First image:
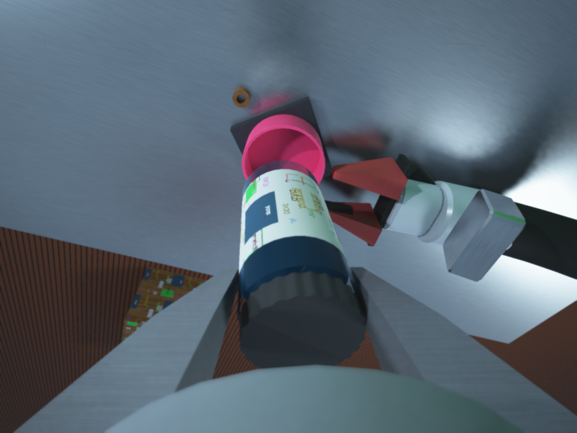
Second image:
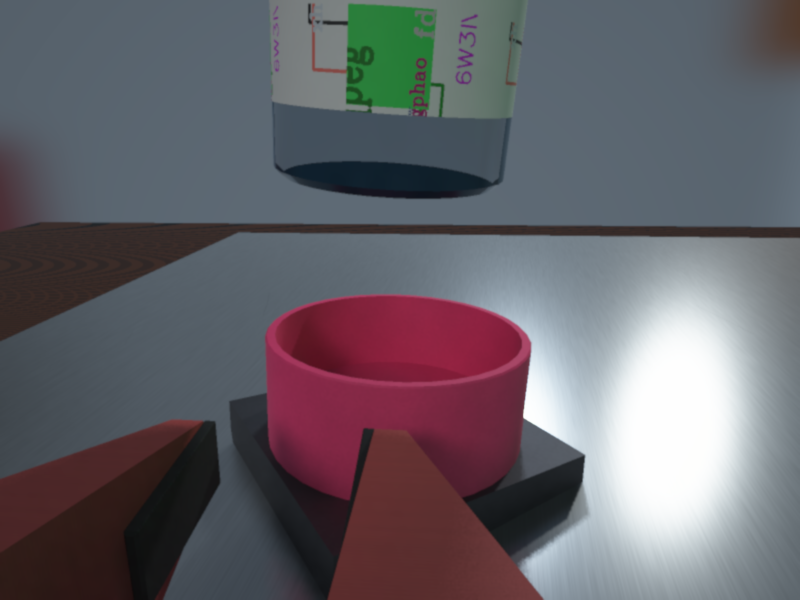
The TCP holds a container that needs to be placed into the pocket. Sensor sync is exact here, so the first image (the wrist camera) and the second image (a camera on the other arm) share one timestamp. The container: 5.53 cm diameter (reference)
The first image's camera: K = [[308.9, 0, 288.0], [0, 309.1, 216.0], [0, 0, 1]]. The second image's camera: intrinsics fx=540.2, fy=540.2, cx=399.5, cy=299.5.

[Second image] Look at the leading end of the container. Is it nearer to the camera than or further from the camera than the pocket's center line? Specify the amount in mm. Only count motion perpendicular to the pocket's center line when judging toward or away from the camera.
0.6 mm further

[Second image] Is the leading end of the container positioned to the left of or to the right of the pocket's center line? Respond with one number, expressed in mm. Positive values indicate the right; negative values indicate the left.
-3.9

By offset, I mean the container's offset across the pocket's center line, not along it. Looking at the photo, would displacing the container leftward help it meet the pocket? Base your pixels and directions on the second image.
No

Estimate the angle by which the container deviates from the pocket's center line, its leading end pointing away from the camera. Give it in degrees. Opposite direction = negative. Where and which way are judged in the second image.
+5.5

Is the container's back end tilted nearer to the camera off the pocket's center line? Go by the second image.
yes

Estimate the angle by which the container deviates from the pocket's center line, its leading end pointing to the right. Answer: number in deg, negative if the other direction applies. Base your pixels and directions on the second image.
-1.4

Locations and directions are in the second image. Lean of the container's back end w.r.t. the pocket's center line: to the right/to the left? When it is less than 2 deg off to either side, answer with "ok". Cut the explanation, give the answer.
ok
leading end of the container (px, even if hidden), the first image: [281, 194]
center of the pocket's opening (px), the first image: [283, 166]
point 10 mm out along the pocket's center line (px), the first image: [283, 171]
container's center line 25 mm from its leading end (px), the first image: [284, 213]
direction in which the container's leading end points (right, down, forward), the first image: [-0.10, -0.55, 0.83]
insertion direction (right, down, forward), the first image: [0.00, -0.56, 0.83]
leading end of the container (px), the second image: [389, 177]
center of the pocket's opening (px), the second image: [398, 330]
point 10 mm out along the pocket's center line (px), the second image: [400, 293]
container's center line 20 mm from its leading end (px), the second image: [393, 89]
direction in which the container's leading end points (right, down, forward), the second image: [-0.06, 0.92, 0.37]
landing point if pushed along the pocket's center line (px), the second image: [384, 328]
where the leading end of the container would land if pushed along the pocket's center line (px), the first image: [282, 170]

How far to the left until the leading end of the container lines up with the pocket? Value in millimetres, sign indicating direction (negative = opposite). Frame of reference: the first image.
-1.2
